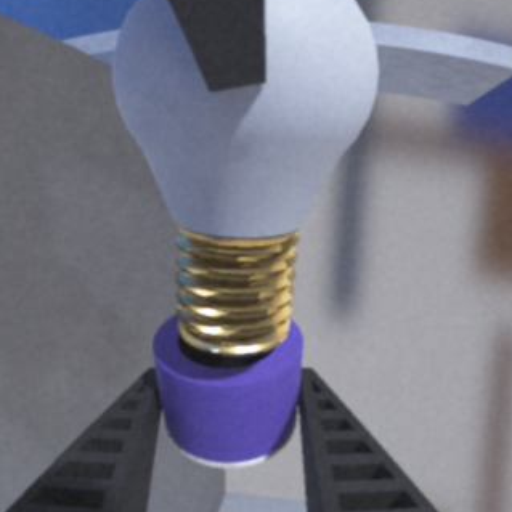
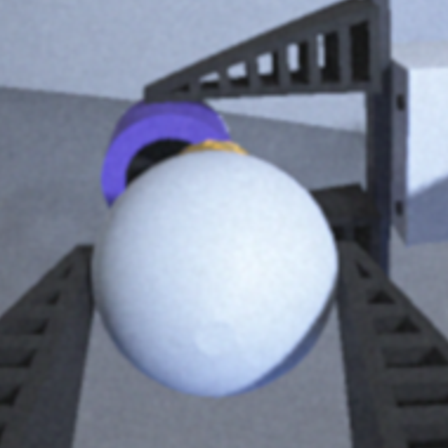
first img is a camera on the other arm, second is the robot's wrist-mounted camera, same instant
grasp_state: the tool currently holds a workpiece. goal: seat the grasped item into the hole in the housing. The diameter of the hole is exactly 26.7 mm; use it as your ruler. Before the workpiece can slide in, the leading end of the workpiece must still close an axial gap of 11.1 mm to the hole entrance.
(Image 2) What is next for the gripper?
Swing the workpiece's tail end 3 degrees right and 3 degrees away from the camera, pivoting on its leading end. Move the workpiece 12 mm left and 3 mm away from the camera. Then slide it straight in.
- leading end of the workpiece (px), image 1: x=233, y=327
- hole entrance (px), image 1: x=227, y=337
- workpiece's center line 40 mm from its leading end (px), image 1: x=241, y=149
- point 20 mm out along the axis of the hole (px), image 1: x=225, y=269
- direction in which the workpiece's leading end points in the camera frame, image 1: [-0.05, 0.81, 0.59]
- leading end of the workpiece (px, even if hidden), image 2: x=213, y=183
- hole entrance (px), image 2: x=170, y=181
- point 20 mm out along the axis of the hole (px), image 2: x=169, y=208
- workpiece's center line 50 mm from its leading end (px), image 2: x=214, y=261
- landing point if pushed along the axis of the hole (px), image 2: x=211, y=169
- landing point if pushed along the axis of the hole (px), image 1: x=234, y=366
